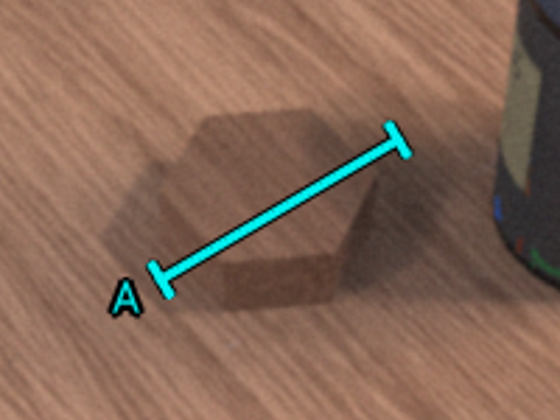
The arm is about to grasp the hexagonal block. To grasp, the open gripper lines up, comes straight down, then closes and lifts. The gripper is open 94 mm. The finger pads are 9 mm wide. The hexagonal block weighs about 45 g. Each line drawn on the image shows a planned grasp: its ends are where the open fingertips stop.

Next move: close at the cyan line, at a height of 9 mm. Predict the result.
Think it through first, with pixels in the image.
Open fingertips: (160, 279) and (397, 139)
Way in: clear.
The fingers overlap it by 16 mm from their tips.
Width at the pads: 58 mm
Once gripped, the pads press on it head-on.
Weight: about 45 g
Center of mass: (267, 208), 0 mm horizontally from the middle of where it's gripped
The pads can hold that.
Answer: It's held firmly, and lifts cleanly.
